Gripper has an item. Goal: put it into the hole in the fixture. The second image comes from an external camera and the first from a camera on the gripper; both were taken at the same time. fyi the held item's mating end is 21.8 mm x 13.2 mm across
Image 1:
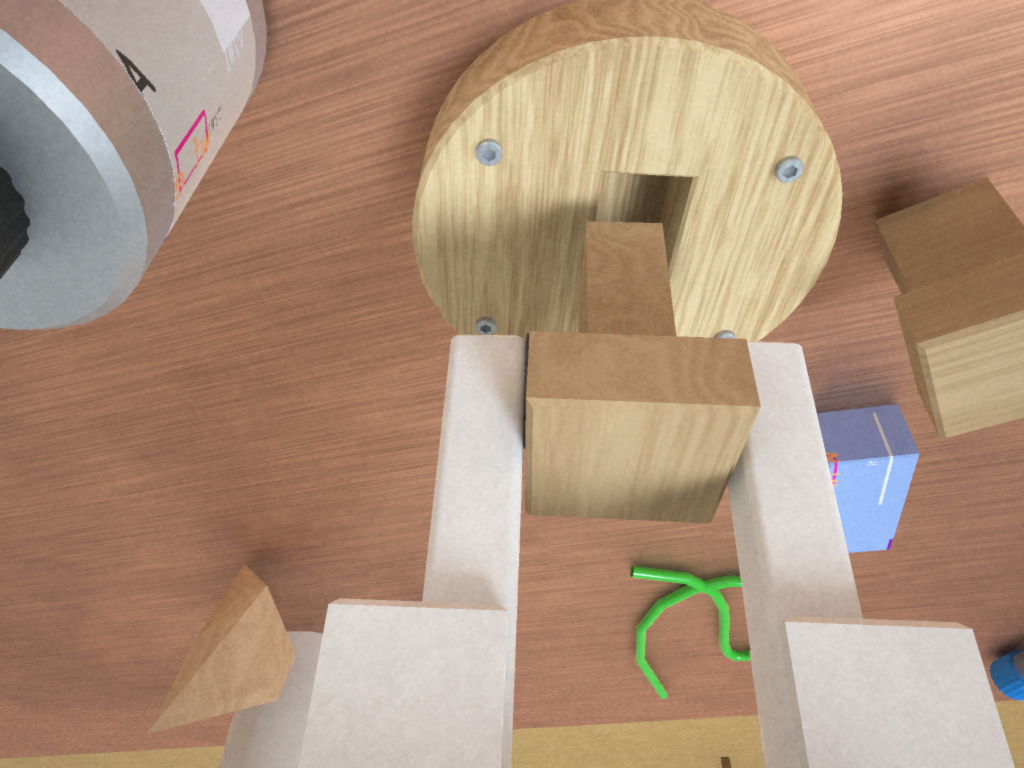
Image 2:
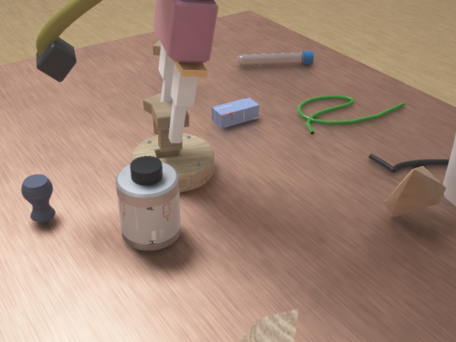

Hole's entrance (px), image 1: (636,233)
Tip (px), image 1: (617,269)
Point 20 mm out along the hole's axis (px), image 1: (645,303)
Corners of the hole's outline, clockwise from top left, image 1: (603,174), (693,179), (665,285), (586,281)
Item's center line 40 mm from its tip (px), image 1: (627,446)
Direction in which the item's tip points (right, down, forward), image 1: [0.06, -0.77, 0.64]
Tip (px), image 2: (170,147)
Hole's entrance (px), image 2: (167,152)
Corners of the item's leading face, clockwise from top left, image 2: (158,144), (179,142), (182,149), (160,151)
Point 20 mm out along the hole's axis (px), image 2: (167,135)
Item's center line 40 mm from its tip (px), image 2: (170,112)
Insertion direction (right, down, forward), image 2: [-0.02, 0.82, 0.57]
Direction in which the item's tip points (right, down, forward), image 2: [-0.06, 0.81, 0.58]
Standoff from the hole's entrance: 8.7 mm
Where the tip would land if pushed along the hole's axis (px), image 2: (170,154)
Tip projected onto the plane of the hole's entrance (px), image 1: (614,241)

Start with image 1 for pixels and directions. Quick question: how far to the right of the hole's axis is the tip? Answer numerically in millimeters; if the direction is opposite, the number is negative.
-4.3

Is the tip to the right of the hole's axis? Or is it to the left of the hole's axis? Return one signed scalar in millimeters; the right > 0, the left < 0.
-4.3

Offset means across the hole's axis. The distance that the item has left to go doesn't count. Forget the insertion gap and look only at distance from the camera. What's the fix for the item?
Move it toward the camera.

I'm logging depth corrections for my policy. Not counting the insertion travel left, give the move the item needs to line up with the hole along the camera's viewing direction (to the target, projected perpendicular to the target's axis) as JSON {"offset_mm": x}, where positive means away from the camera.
{"offset_mm": -1.0}

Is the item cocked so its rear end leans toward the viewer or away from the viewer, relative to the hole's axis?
Away

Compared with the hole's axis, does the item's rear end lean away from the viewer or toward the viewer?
Away

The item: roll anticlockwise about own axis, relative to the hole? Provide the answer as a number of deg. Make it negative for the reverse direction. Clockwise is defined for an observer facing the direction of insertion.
+3

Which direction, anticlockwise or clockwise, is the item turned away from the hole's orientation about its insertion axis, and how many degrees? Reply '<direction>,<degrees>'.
anticlockwise,3

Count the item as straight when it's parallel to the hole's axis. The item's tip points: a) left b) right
b

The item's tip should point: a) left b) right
a

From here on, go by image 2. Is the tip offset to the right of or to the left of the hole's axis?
Right

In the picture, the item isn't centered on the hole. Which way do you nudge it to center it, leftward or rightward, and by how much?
Leftward, 2.6 mm
